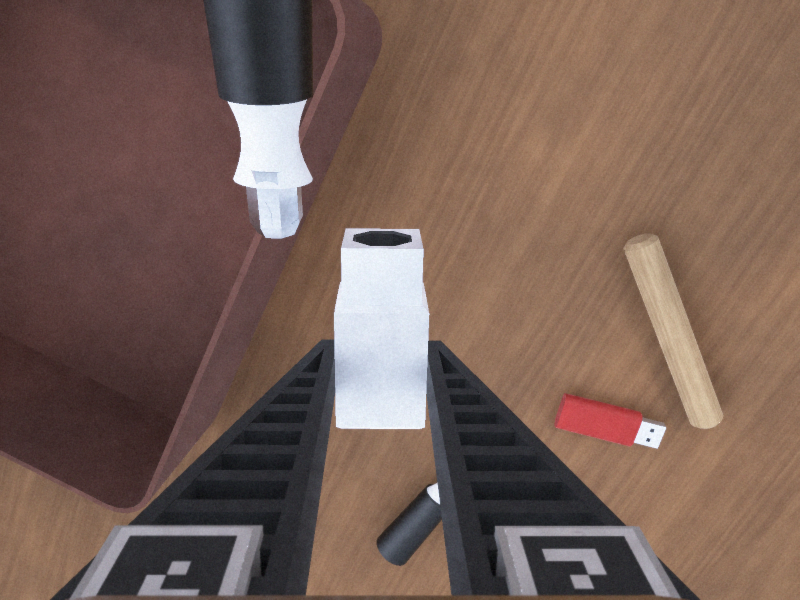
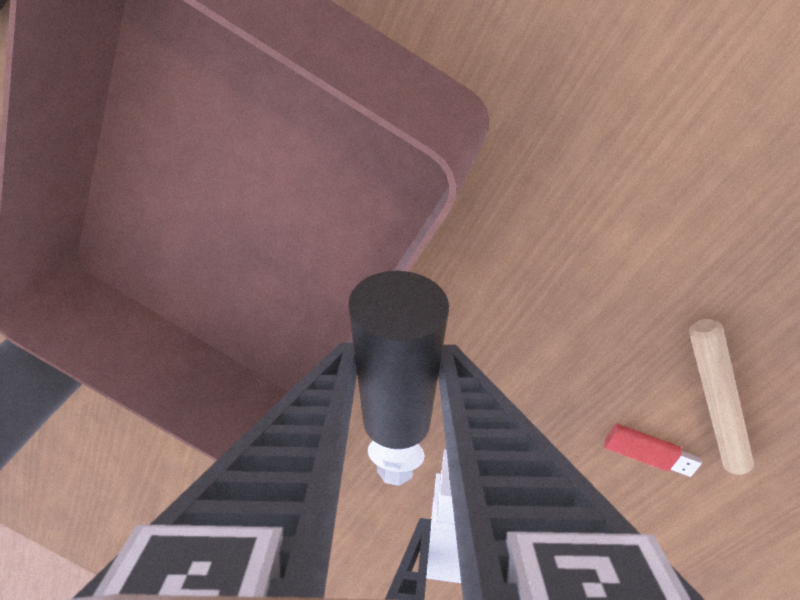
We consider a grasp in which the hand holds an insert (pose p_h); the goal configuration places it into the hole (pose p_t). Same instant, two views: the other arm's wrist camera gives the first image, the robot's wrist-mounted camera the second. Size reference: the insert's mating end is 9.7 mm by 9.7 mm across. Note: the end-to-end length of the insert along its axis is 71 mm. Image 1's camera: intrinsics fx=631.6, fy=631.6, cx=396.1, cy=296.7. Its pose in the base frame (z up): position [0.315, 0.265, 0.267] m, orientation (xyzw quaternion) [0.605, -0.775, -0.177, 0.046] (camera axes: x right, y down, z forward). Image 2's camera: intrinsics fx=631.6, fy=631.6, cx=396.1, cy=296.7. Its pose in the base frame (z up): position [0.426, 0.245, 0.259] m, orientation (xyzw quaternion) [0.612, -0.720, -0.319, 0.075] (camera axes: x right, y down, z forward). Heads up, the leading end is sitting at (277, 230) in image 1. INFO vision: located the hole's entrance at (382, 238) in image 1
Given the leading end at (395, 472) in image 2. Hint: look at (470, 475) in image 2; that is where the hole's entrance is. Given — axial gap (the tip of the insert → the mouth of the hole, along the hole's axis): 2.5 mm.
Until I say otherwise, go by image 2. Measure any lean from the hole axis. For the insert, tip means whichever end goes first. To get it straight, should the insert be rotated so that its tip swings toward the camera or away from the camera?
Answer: Toward the camera
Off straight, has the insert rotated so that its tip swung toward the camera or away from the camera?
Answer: Away from the camera
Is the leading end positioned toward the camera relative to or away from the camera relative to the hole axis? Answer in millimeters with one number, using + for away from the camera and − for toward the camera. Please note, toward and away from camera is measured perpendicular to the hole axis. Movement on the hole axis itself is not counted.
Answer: -4.4
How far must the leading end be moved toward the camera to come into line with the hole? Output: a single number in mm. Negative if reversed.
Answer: -4.4
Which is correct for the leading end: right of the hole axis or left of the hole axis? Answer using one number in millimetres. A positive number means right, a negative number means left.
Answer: -21.0
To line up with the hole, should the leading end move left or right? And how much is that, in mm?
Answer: 21.0 mm right
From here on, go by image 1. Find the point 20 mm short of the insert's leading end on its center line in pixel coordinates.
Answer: (269, 131)
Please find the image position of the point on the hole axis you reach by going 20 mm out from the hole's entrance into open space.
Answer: (383, 140)
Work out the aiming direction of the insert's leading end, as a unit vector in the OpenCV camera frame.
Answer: [-0.02, 0.85, 0.53]
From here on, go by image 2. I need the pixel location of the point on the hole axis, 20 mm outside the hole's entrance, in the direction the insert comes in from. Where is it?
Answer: (478, 426)
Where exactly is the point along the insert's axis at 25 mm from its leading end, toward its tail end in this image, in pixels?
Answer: (396, 425)
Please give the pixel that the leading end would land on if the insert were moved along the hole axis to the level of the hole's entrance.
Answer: (395, 478)
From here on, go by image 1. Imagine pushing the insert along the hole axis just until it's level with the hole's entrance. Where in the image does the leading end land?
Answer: (278, 242)
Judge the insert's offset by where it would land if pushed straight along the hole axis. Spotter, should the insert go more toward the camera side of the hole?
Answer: No
